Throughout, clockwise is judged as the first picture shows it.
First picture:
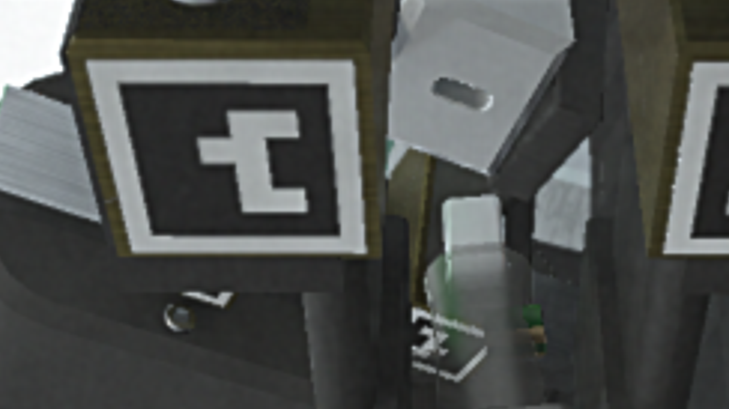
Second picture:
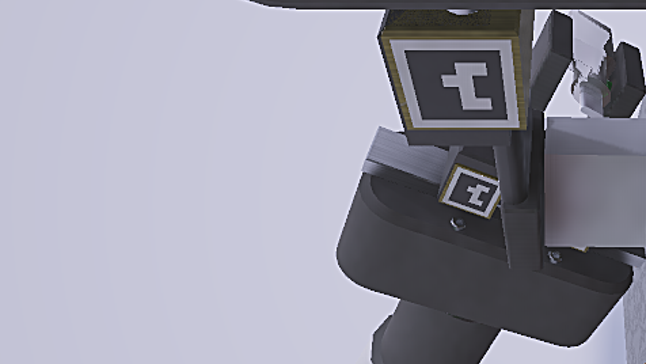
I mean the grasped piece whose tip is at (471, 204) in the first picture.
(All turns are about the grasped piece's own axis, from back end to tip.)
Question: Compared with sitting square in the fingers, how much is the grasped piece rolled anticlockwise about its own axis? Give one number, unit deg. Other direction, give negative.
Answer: 4
